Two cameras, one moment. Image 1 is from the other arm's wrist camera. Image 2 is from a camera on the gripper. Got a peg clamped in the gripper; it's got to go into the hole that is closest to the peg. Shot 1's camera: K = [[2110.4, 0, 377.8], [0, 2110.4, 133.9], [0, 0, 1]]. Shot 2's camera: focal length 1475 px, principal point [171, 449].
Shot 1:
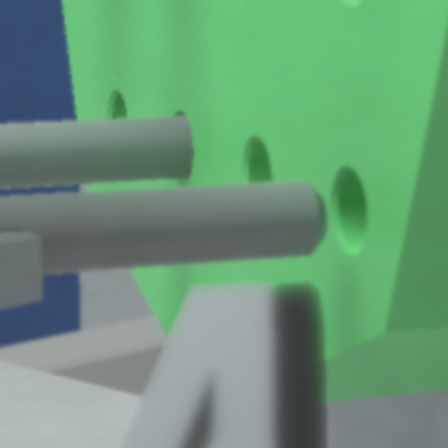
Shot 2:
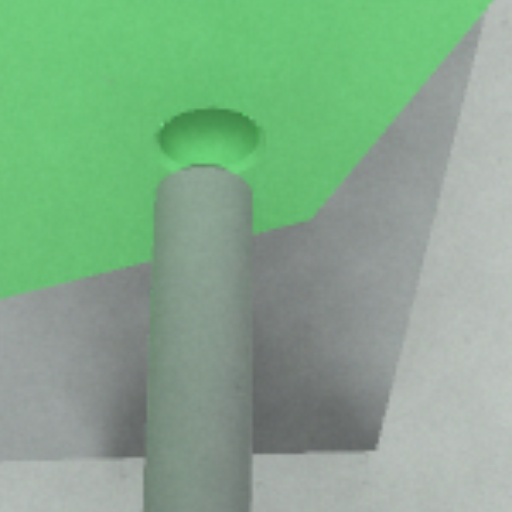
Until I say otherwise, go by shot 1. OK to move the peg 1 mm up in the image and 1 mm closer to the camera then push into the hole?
No. Swing the peg's back end 3 deg closer to the camera, pivoting on its tip. Then make that move, and guide it straight in.
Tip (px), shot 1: [318, 217]
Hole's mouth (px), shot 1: [348, 210]
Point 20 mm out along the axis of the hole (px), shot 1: [171, 222]
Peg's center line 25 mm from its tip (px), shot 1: [89, 231]
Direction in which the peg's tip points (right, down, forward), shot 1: [0.93, -0.04, 0.37]
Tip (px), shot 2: [204, 182]
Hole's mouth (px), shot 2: [209, 144]
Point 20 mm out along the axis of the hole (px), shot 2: [217, 356]
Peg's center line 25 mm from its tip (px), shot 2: [198, 457]
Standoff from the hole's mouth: 3 mm
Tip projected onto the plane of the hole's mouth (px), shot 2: [202, 149]
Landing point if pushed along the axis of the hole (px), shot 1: [346, 215]
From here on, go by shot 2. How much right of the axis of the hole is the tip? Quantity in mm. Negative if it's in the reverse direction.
-1
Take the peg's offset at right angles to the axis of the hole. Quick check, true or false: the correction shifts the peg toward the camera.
True
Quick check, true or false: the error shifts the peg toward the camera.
False
